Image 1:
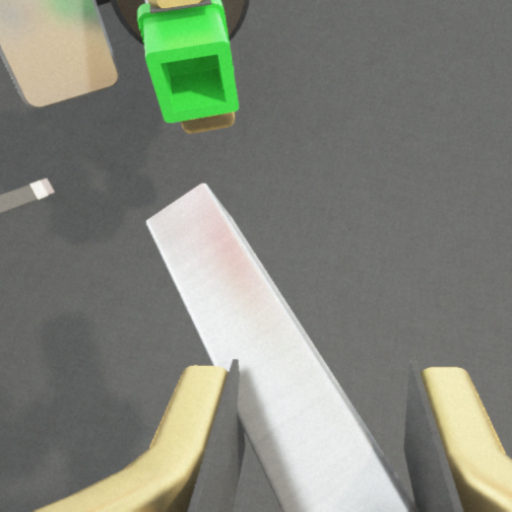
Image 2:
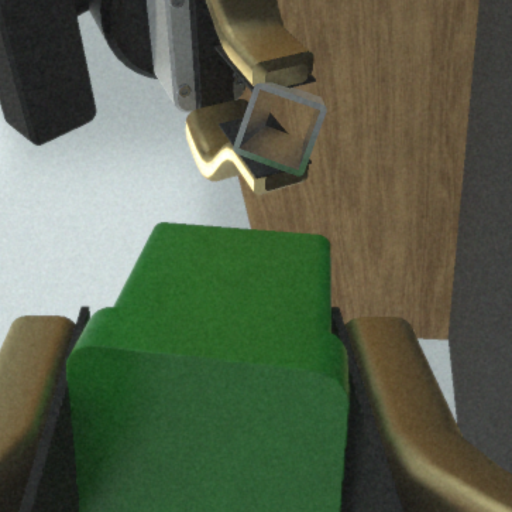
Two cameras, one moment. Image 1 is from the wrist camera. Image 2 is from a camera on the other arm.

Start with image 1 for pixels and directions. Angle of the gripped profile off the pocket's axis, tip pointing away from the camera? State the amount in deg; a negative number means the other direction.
2

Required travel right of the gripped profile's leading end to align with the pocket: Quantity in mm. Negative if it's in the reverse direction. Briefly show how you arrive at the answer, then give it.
Tip at (191, 221), pocket at (195, 84)
Gap along the axis ≈ 52.0 mm
Pushed straight in, it lands at (174, 92)
Its miss has a component of 21.4 px left
Scale that way ≈ 3.54 px/mm
Offset = 21.4 / 3.54 = 6.0 mm
Final answer: 6.0

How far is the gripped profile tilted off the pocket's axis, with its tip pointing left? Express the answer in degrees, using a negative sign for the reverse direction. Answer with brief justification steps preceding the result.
Tip at (191, 221)
50 mm back along its center line: (302, 418)
If it were straight, that would be at (221, 451)
The difference has a component of 85.6 px right
At about 6.43 px/mm, that's 85.6 / 6.43 = 13.3 mm
Its back end leans asin(13.3 / 50) = 15° that way, so its tip points left
Final answer: 15

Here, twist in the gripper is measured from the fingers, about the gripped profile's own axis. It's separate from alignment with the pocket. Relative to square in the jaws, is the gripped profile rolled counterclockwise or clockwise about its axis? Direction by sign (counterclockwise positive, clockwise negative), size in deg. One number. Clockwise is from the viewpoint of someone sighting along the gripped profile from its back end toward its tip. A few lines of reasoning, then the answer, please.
Across its tip, its midline runs from (163, 240) to (219, 202)
Square in the fingers, that would run from (158, 234) to (222, 208)
So it's rolled about 17° counterclockwise
Final answer: 17

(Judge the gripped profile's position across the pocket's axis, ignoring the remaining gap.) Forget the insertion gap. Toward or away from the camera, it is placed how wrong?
Too far away from the camera

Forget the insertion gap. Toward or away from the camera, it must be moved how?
Toward the camera

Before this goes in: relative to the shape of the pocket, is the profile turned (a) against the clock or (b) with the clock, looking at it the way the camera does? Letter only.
a

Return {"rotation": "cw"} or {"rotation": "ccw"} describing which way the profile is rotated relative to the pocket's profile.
{"rotation": "ccw"}
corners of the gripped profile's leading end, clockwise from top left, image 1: (144, 222), (204, 181), (233, 220), (180, 256)
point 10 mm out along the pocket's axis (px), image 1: (198, 103)
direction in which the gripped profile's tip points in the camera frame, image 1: [-0.48, -0.65, 0.59]
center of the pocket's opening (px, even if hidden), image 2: (238, 305)
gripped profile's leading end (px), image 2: (279, 129)
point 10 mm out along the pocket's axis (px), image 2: (247, 265)
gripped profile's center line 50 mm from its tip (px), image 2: (288, 116)
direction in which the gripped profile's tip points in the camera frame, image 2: [-0.19, 0.08, -0.98]
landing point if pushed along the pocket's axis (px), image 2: (251, 265)

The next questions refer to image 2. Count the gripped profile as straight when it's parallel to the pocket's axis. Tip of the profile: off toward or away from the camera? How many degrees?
Toward, 15°
